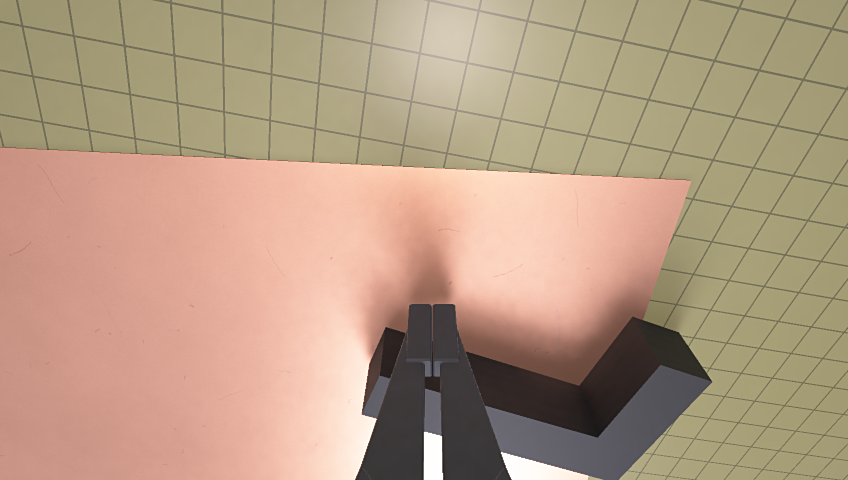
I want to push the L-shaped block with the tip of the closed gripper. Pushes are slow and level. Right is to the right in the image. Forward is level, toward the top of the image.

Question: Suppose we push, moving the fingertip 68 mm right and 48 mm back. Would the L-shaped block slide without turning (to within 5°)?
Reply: No

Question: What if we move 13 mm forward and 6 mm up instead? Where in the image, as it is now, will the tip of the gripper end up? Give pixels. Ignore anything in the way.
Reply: (432, 290)

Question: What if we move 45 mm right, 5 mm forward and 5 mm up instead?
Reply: (571, 310)
